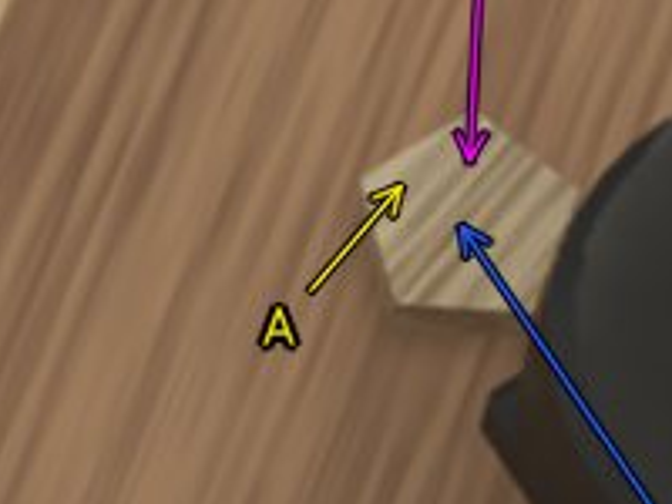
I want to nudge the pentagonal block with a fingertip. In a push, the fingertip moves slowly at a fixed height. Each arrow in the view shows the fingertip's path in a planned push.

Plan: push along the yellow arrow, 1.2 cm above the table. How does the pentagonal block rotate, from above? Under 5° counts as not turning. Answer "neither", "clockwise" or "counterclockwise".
clockwise
